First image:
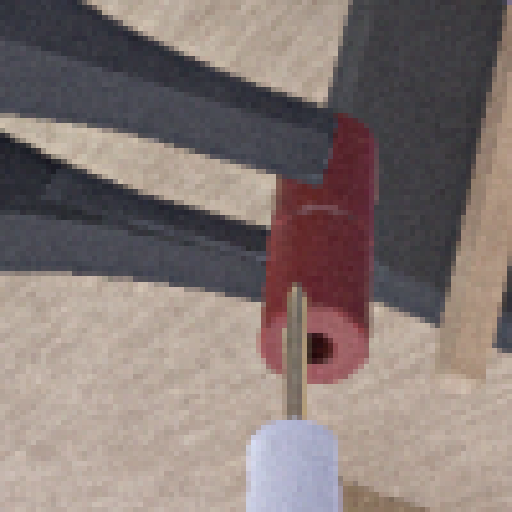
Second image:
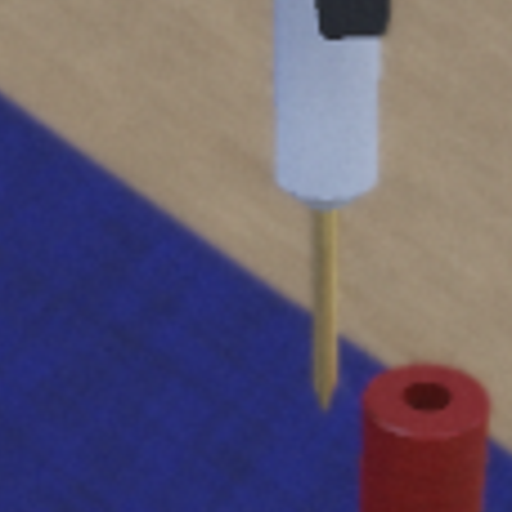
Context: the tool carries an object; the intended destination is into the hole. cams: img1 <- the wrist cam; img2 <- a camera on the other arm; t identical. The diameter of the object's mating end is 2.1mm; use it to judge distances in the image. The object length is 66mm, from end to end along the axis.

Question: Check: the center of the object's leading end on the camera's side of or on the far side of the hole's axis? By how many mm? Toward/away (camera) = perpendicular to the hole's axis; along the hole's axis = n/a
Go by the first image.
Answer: 9.0 mm to the camera's side
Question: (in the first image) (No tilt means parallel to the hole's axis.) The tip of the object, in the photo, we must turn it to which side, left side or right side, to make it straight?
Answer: right
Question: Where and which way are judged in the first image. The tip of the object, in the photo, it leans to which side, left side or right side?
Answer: left
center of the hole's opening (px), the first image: (313, 348)
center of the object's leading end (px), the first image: (297, 282)
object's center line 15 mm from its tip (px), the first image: (295, 390)
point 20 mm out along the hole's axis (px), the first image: (302, 496)
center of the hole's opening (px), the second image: (426, 396)
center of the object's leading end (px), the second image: (323, 411)
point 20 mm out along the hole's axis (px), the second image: (437, 197)
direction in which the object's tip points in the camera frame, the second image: [0.00, 0.93, 0.38]
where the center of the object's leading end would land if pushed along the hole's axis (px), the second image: (323, 412)
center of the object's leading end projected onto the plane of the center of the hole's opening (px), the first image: (297, 281)
